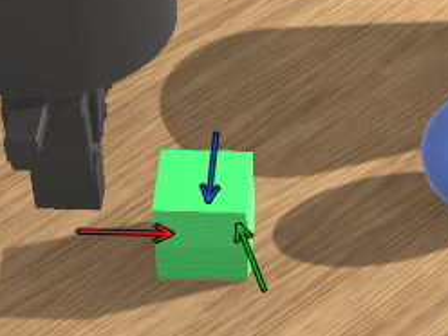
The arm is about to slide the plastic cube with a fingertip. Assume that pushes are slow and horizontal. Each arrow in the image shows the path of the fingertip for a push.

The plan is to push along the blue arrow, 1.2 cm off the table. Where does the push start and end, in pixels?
From (216, 134) to (208, 201)

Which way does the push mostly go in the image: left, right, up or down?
down

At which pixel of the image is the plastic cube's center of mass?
(205, 215)

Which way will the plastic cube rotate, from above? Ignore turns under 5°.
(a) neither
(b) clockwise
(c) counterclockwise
a
